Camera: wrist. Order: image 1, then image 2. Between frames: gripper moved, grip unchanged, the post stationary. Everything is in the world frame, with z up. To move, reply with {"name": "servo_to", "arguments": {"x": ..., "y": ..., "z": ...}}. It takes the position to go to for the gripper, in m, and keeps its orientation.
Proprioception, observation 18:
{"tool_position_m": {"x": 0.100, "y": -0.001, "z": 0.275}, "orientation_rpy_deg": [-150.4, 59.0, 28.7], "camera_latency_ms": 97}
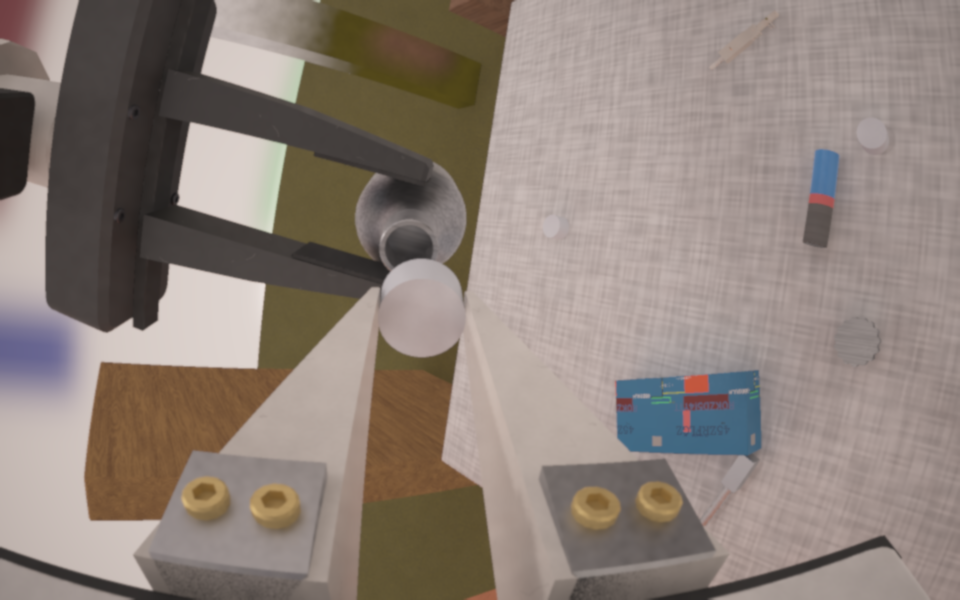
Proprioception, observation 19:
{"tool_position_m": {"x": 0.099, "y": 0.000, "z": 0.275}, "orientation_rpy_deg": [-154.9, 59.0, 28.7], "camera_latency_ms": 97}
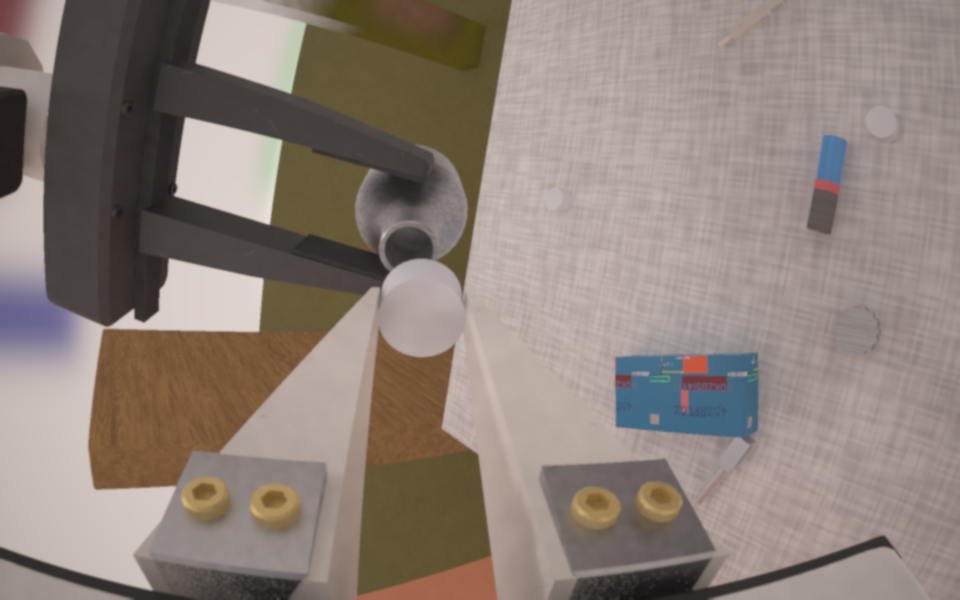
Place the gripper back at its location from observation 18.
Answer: {"name": "servo_to", "arguments": {"x": 0.100, "y": -0.001, "z": 0.275}}

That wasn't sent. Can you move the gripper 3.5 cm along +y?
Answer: {"name": "servo_to", "arguments": {"x": 0.099, "y": 0.035, "z": 0.275}}
